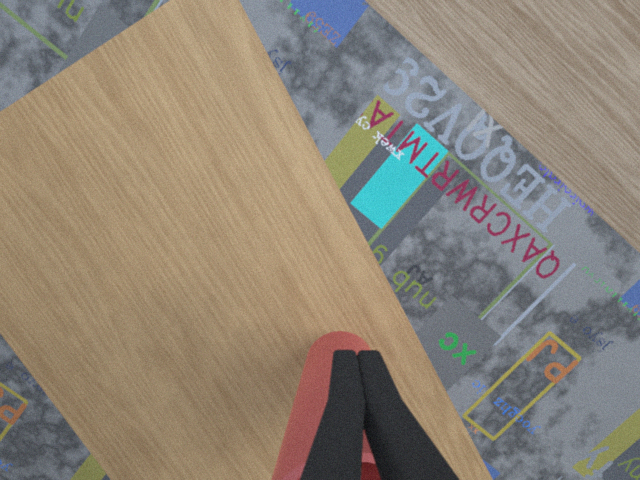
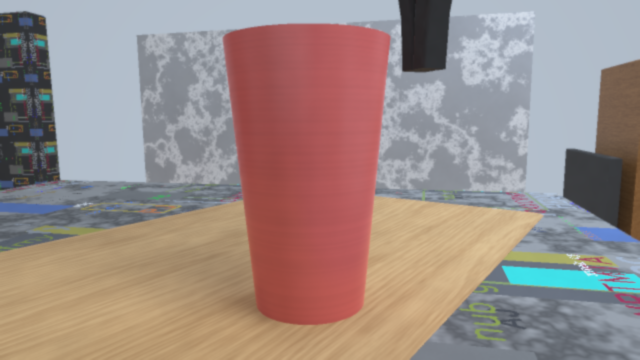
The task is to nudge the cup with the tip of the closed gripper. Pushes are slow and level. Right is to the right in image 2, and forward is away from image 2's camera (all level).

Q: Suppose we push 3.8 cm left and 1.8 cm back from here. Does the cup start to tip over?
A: Yes.
